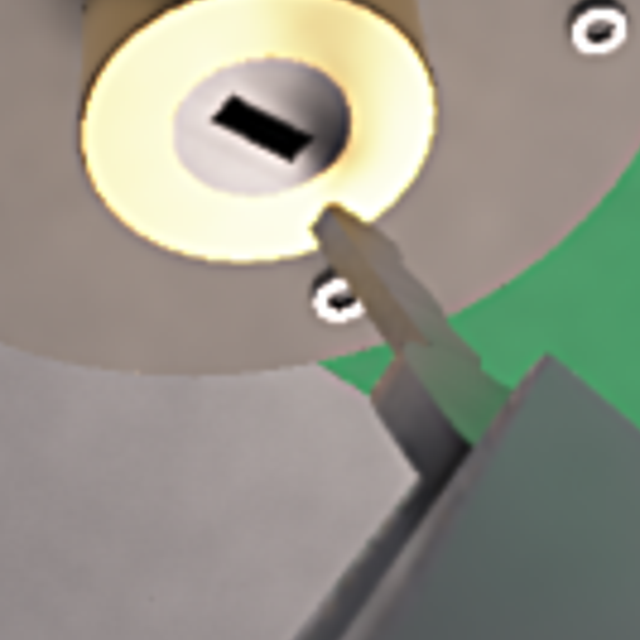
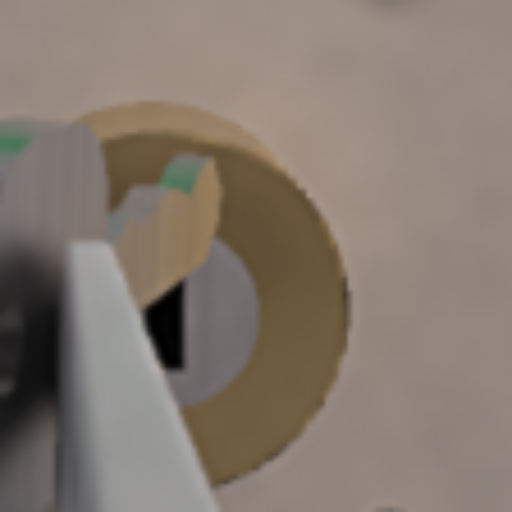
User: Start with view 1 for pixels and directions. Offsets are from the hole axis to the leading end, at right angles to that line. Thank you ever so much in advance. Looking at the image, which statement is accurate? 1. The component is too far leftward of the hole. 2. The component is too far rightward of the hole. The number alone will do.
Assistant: 2
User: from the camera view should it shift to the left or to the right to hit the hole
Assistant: to the left
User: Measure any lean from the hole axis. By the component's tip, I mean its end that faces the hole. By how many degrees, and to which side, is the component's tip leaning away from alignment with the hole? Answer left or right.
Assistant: 14 degrees, left
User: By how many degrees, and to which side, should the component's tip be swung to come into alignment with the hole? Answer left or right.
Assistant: 14 degrees, right
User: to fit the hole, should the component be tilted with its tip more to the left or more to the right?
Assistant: right
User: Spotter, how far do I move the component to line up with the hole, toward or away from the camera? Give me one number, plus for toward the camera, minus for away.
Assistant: +7.3 mm
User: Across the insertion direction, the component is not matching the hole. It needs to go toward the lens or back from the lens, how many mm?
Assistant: Toward the lens, 7.3 mm.
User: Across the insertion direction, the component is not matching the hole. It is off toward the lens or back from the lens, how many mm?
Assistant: Back from the lens, 7.3 mm.
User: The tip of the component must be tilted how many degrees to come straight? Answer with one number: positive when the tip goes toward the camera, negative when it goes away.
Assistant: +14°
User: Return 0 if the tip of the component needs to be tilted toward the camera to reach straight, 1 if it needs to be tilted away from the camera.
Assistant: 0
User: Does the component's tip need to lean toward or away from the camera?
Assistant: It needs to lean toward the camera.
